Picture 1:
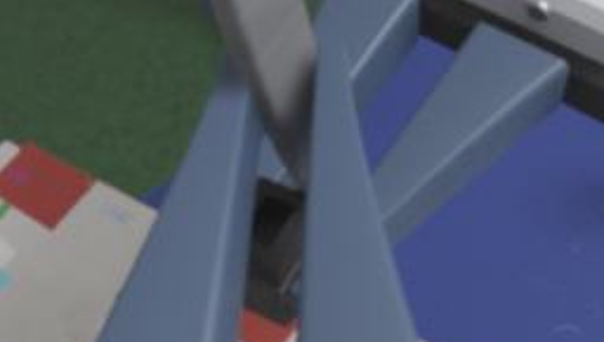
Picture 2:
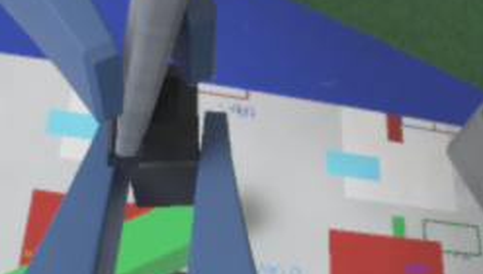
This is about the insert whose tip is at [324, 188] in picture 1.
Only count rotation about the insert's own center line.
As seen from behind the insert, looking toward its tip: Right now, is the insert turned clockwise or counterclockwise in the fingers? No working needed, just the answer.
clockwise

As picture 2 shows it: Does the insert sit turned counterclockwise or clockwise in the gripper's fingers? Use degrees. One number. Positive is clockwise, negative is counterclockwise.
24

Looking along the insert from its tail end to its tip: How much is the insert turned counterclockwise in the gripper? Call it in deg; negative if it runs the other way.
-24
